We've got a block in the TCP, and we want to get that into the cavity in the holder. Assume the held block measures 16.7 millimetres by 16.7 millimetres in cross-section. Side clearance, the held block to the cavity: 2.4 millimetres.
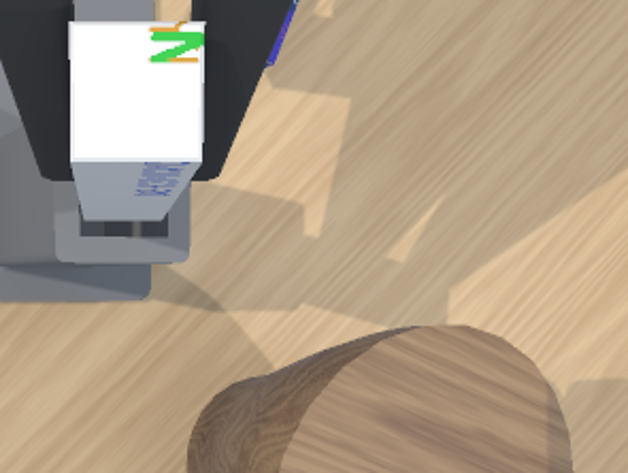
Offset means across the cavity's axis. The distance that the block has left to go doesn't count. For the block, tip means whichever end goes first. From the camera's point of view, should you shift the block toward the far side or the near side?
The far side
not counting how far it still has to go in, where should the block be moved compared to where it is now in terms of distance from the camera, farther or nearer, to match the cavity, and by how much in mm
farther, 3.2 mm
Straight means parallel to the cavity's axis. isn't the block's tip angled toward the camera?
no
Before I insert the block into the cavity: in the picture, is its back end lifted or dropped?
Lifted
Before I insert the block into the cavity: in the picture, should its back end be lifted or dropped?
Dropped
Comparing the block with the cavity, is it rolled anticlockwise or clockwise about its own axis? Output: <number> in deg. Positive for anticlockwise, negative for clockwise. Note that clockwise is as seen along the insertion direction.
0
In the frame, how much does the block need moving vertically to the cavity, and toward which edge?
1.6 mm, toward the bottom edge
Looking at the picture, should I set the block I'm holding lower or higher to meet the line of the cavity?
lower
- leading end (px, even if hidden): x=123, y=179
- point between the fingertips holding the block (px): x=129, y=163
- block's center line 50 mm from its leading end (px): x=129, y=139
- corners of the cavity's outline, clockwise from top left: x=78, y=133, x=169, y=139, x=167, y=237, x=79, y=236
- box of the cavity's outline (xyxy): [78, 133, 169, 237]
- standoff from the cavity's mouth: 7.7 mm
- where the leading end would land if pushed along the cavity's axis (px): x=109, y=183
